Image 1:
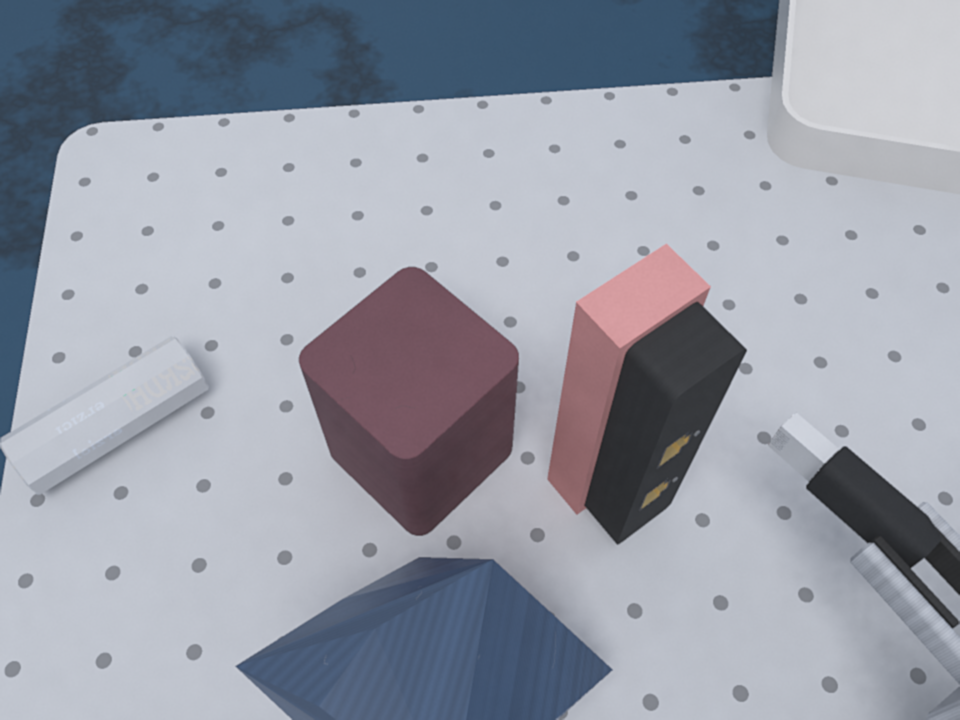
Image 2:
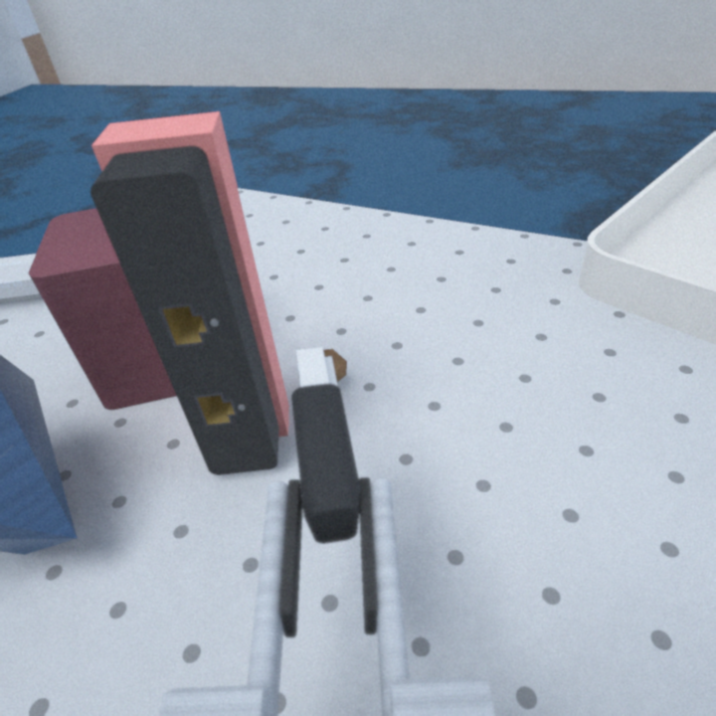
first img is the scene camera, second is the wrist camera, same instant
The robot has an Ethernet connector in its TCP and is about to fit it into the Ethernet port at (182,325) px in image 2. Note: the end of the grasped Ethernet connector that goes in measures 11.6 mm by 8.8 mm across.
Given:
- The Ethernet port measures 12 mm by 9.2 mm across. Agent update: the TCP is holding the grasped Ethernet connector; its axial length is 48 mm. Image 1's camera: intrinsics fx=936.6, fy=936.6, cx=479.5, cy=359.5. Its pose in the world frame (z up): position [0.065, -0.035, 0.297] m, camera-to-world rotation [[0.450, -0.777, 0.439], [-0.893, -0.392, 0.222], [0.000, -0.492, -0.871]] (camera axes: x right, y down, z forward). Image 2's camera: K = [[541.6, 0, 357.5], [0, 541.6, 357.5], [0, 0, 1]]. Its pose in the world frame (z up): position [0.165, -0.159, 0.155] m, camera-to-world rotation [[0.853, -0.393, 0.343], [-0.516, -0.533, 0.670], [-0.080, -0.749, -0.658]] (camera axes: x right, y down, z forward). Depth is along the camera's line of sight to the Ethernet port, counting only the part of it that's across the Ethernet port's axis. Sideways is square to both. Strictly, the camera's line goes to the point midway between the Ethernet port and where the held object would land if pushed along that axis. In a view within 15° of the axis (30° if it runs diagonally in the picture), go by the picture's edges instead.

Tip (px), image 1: (781, 428)
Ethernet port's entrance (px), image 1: (672, 450)
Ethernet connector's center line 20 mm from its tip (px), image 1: (839, 479)
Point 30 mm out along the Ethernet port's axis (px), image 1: (753, 538)
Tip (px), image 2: (310, 365)
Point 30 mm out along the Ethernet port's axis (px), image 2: (160, 407)
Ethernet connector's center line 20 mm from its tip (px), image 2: (319, 421)
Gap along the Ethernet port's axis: 1.1 cm
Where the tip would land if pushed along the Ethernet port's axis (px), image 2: (310, 338)
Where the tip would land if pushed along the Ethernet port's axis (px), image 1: (753, 400)

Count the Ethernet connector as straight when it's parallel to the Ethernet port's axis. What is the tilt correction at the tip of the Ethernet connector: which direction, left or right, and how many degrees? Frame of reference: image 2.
Right, 5°

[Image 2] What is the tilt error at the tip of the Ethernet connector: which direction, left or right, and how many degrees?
Left, 5°

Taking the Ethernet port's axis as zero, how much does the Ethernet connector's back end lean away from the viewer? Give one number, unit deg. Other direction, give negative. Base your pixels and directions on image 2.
-1

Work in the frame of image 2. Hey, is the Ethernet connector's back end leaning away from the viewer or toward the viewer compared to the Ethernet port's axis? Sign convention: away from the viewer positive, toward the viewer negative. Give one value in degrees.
-1

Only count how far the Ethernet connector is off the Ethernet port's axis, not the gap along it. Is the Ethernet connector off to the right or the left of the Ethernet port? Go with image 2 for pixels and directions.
It's off to the right.

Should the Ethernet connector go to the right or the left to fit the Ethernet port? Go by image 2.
It should go to the left.

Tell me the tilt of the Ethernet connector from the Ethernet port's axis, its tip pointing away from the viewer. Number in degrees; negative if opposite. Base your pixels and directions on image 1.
-3

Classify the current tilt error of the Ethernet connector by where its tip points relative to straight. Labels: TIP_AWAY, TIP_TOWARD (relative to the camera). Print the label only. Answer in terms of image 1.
TIP_TOWARD
